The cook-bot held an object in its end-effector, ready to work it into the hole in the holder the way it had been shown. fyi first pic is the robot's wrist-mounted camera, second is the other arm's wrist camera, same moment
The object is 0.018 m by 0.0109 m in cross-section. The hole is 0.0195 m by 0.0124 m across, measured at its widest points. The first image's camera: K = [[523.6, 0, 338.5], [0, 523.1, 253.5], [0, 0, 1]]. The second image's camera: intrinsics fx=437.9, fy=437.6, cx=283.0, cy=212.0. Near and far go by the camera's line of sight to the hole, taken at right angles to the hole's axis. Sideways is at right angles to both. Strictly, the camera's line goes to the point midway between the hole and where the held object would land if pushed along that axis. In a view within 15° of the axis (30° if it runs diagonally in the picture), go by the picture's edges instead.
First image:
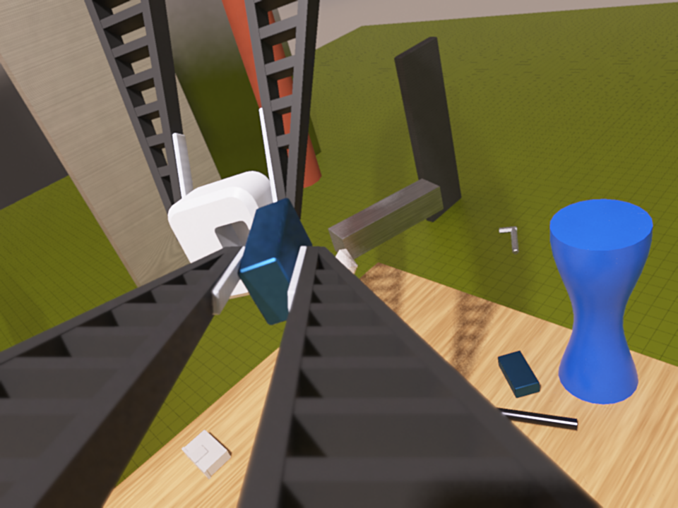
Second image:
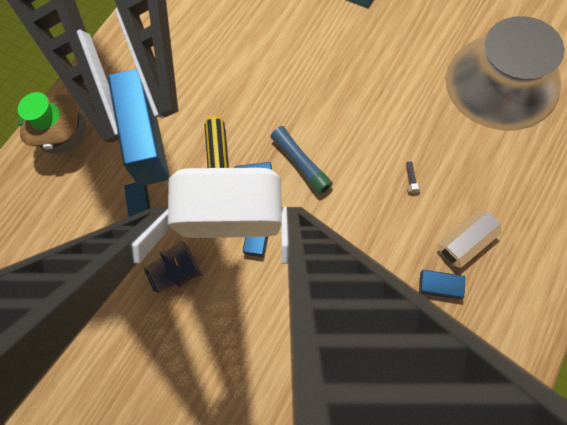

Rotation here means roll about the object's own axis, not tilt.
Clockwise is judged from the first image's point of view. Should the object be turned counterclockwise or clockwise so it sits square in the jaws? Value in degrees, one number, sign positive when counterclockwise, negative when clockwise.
-22.1

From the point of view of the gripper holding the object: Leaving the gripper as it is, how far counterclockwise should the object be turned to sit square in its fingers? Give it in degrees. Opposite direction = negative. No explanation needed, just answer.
-22.1

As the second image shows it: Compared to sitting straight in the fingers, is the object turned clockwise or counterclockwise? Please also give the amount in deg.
22.1 degrees clockwise
